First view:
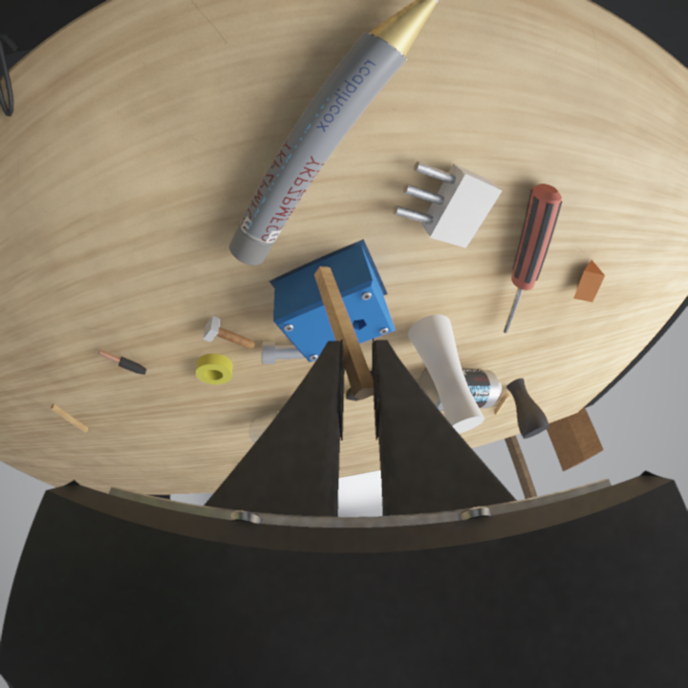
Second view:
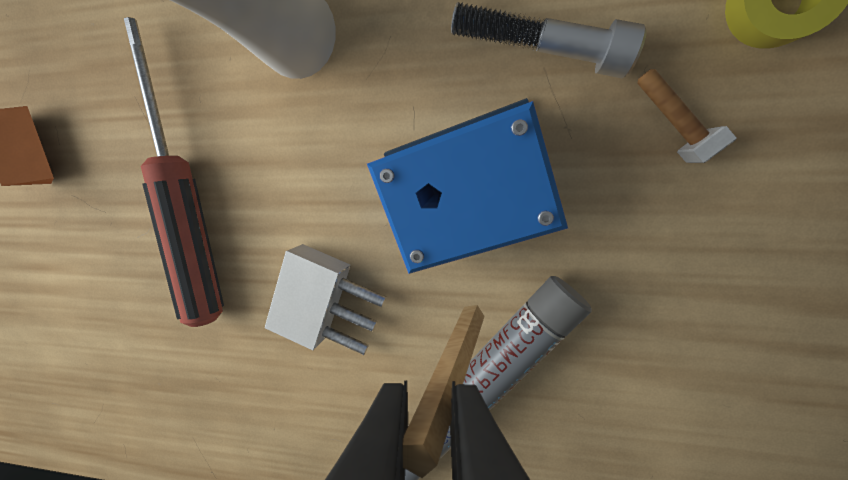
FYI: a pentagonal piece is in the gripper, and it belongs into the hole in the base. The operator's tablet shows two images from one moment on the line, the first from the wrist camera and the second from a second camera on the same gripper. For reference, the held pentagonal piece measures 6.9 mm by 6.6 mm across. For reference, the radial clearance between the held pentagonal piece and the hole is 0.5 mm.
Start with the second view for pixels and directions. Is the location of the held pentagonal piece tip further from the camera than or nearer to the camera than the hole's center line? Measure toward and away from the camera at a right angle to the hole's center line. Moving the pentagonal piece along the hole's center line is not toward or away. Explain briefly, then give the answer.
The second view: leading end at (473, 314), hole at (428, 197)
The first view: leading end at (323, 272), hole at (359, 324)
Let g be the gap along the axis, d the offset away from the second view's camera, and s the offset to the right in the second view
s ≈ 23.6 mm
In the second view it looks 16.2 mm out along the axis: 0.22 g + 0.85 d - 0.47 s = 16.2
In the first view it looks -23.8 mm out along the axis: 0.73 g - 0.63 d - 0.27 s = -23.8
Solving: g = 3.1 mm, d = 31.3 mm
Final answer: Further
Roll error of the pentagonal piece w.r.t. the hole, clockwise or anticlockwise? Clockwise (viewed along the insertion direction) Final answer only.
Clockwise
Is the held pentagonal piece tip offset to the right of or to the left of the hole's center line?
Right
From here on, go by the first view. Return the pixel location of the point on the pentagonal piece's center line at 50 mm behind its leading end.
(358, 371)
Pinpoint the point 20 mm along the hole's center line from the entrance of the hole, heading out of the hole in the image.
(366, 355)
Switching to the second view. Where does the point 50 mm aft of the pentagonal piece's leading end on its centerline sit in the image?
(429, 426)
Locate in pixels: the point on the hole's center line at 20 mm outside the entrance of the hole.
(416, 209)
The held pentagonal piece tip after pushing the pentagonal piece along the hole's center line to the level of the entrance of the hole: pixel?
(473, 310)
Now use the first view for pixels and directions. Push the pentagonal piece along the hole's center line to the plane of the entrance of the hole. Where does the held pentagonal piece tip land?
(322, 268)
